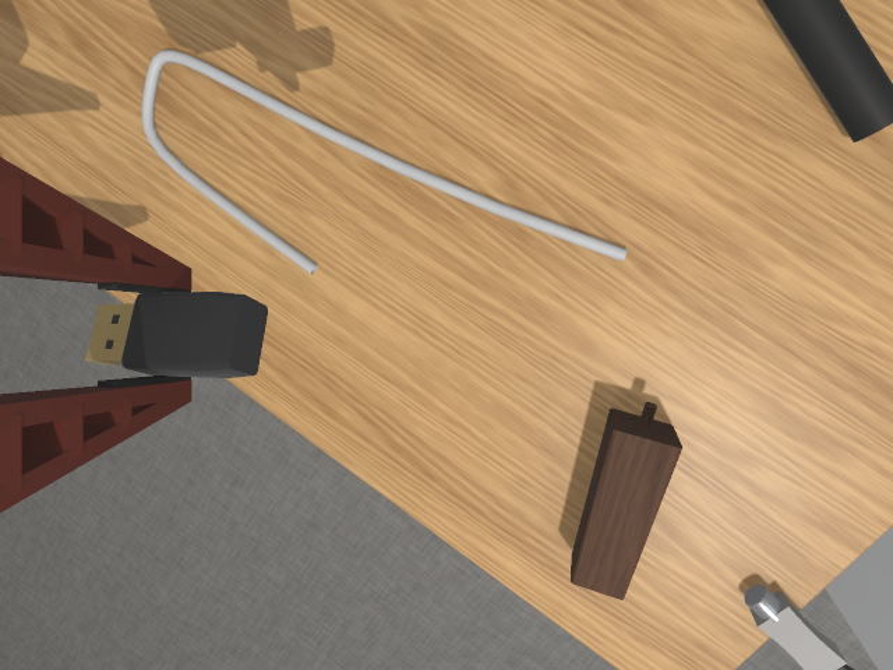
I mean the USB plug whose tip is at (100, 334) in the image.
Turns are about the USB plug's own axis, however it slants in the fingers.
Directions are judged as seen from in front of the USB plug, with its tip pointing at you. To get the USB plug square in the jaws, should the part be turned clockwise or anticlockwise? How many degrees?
clockwise, 15 degrees

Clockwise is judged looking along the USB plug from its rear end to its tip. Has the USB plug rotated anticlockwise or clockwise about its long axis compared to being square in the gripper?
clockwise

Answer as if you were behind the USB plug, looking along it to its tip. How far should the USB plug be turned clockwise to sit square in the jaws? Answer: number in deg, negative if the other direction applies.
-15
